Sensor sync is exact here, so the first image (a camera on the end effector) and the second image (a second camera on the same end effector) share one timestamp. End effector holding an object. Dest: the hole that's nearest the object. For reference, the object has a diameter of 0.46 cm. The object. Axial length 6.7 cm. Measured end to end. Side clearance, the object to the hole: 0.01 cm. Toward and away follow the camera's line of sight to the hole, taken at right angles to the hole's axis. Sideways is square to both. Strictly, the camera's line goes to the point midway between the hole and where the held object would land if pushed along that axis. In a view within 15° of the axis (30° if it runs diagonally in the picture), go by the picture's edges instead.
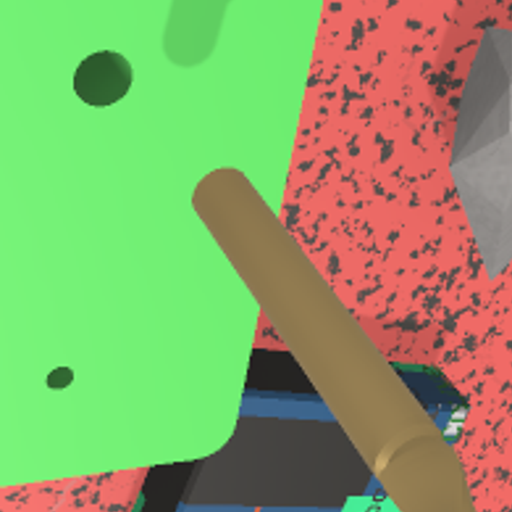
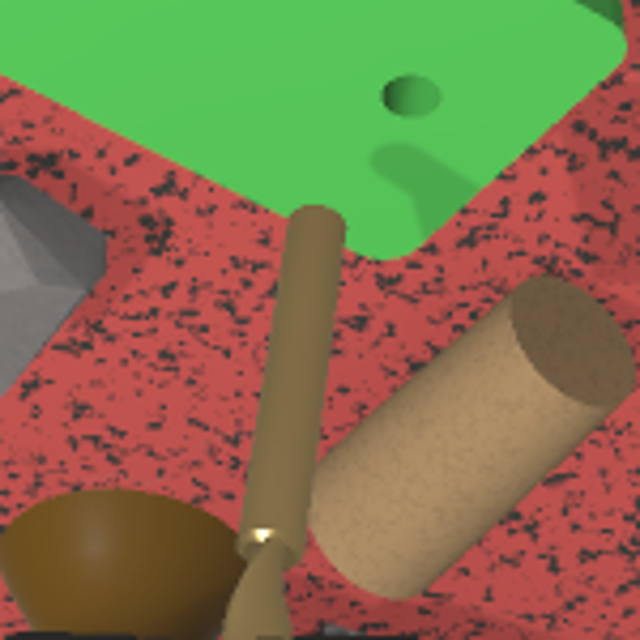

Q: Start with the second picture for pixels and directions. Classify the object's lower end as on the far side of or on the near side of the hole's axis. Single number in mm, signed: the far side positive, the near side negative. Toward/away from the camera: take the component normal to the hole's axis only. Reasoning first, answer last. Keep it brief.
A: The second picture: leading end at [317, 220], hole at [411, 96]
The first picture: leading end at [218, 190], hole at [103, 78]
Let g be the gap along the axis, d the offset away from the second picture's camera, and s the offset to the right in the second picture
s ≈ -7.1 mm
In the second picture it looks 9.7 mm out along the axis: 0.7 g + 0.71 d + 0.02 s = 9.7
In the first picture it looks 2.4 mm across the axis (right is positive): 1.0 d + 0.08 s = 2.4
Solving: g = 11.0 mm, d = 3.0 mm
So: +3.0
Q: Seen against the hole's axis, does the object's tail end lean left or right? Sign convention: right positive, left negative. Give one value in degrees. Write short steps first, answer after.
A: Leading end at [317, 220]
30 mm back along its center line: [270, 551]
If it were straight, that would be at [301, 553]
The difference has a component of 31.4 px left
At about 14.87 px/mm, that's 31.4 / 14.87 = 2.1 mm
Its tail end leans asin(2.1 / 30) = 4° that way, so its leading end points right
So: -4
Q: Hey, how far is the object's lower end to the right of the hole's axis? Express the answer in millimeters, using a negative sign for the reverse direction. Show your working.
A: Leading end at [317, 220], hole at [411, 96]
Gap along the axis ≈ 11.1 mm
Pushed straight in, it lands at [322, 119]
Its miss has a component of 88.1 px left
Scale that way ≈ 12.33 px/mm
Offset = 88.1 / 12.33 = 7.1 mm
So: -7.1
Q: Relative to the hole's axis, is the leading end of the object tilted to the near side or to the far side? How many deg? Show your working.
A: Leading end at [317, 220]
30 mm back along its center line: [270, 551]
If it were straight, that would be at [301, 553]
The difference has a component of 0.1 px to the far side
At about 8.75 px/mm, that's 0.1 / 8.75 = 0.0 mm
Its tail end leans asin(0.0 / 30) = 0° that way
So: 0°
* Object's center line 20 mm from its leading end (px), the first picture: [334, 351]
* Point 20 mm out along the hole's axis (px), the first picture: [186, 198]
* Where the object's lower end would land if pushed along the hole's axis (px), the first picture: [171, 127]
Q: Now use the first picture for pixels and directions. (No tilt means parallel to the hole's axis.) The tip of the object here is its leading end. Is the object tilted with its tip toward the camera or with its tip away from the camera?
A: It's tilted 4° with its tip toward the camera.
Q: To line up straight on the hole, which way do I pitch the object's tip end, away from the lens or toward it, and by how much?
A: Away from the lens, 4°
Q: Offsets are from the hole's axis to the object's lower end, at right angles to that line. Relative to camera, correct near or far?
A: Near
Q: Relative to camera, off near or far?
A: Far
